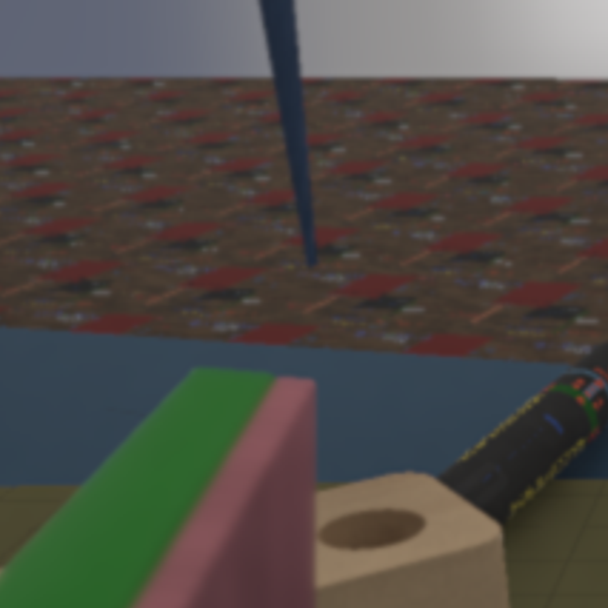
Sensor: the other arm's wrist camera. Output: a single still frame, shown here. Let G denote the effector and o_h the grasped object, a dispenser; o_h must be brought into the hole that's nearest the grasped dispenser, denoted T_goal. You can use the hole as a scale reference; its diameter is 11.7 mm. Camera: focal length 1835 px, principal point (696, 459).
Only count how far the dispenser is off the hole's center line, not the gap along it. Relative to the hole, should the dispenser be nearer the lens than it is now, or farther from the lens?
Nearer
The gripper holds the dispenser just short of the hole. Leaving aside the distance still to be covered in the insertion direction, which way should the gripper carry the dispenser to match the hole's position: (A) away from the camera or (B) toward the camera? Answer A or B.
B
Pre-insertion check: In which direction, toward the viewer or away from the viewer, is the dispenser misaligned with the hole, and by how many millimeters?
Away from the viewer, 1.6 mm
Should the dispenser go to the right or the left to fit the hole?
It should go to the right.
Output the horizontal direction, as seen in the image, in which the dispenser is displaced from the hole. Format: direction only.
left
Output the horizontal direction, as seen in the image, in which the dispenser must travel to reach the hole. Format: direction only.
right
